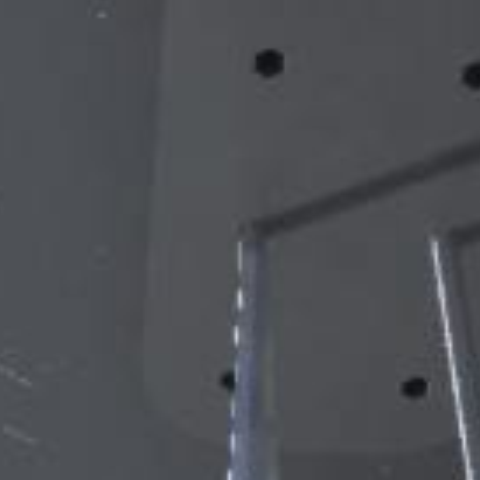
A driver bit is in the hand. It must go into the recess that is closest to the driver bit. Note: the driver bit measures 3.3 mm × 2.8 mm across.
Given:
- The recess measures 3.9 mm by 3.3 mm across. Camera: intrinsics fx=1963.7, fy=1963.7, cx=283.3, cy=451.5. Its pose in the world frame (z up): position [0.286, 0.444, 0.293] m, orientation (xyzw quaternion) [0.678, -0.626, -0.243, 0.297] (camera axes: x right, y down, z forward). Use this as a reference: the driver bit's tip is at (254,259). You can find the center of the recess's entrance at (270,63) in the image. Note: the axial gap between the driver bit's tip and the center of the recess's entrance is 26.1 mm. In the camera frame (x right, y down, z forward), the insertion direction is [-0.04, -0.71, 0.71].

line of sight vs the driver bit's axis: 47°
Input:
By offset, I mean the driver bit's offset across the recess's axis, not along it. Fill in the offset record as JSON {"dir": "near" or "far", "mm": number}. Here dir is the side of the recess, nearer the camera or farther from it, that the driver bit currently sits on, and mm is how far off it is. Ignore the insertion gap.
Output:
{"dir": "far", "mm": 6.1}
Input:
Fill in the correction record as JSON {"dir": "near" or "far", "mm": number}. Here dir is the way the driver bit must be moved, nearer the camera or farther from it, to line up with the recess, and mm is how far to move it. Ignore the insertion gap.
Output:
{"dir": "near", "mm": 6.1}
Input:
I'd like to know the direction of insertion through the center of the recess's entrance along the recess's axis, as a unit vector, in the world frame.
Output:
[0.00, 0.00, -1.00]
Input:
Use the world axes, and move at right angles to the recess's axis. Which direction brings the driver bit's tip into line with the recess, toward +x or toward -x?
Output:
+x
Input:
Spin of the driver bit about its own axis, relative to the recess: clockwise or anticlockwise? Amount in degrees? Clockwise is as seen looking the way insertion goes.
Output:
Unclear from this view: somewhere between 9° clockwise and 24° anticlockwise. A closer look or another angle would help.
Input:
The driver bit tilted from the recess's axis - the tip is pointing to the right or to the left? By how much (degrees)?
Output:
right, 4°
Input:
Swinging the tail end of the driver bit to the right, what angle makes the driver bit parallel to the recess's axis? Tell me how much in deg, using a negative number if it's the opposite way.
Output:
4
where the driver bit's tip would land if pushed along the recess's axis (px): (247,111)
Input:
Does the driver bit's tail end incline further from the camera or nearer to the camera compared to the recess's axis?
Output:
further
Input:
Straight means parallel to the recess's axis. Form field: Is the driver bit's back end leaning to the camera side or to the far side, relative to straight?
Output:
The back end leans 7° to the far side.
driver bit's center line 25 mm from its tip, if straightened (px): (263,428)
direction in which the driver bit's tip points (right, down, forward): [0.02, -0.80, 0.61]
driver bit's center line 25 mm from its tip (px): (246,451)
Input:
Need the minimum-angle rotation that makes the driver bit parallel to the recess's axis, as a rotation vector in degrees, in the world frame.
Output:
[3, 8, 0]
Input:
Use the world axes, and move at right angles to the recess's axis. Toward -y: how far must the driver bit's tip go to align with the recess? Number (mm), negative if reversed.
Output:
2.0
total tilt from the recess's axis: 8°
